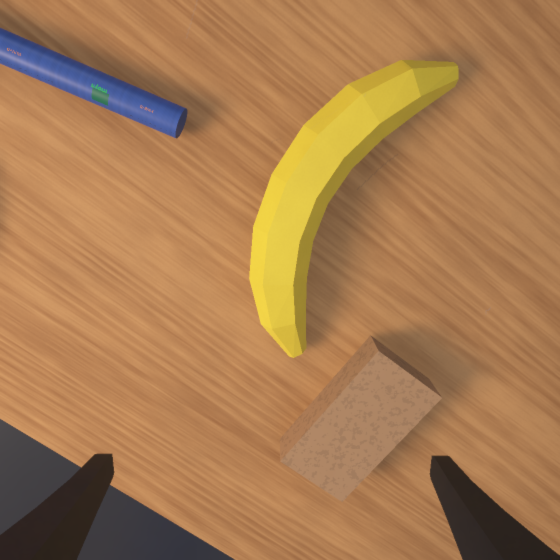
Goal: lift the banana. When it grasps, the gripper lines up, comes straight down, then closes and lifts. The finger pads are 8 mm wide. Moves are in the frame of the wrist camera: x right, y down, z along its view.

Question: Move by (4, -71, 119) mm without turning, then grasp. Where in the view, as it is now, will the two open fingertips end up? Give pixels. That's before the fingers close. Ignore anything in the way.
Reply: (201, 246) and (363, 247)

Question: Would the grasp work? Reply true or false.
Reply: true

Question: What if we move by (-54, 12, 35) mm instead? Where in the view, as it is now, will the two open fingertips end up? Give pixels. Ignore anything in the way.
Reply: (3, 454) and (251, 456)

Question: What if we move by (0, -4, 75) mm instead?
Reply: (175, 385) and (374, 387)
